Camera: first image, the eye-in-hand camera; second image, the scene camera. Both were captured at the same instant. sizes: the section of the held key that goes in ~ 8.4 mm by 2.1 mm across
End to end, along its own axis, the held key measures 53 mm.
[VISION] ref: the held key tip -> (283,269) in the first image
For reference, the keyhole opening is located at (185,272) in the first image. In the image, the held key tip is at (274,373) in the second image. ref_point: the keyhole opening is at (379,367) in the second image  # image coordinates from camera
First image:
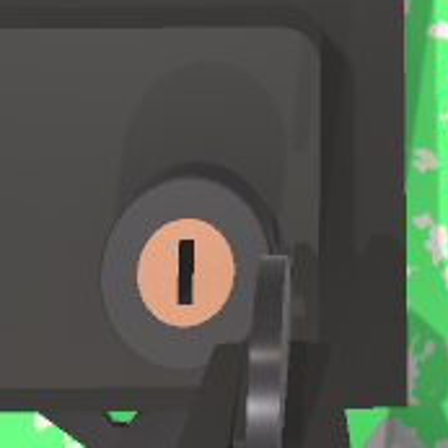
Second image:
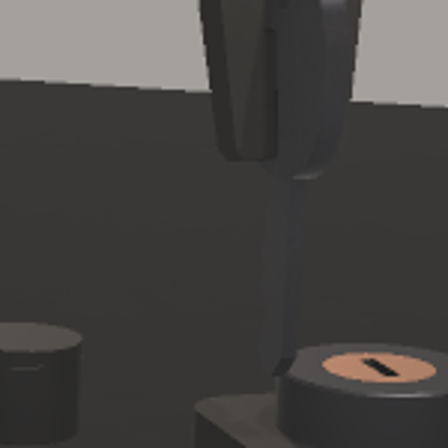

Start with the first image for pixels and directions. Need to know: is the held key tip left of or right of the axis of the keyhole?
right
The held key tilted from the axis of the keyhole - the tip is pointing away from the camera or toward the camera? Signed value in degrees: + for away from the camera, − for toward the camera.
0
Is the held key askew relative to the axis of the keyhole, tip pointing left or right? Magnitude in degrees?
0 degrees
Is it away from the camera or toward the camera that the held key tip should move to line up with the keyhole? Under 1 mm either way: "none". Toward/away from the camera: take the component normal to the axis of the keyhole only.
away
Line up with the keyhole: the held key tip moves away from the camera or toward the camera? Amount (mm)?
away, 3.5 mm
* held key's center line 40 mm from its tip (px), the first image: (268,415)
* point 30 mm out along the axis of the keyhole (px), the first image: (150,372)
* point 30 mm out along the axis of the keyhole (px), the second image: (394,133)
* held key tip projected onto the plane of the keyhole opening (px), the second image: (274,374)
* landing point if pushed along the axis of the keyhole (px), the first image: (283,269)
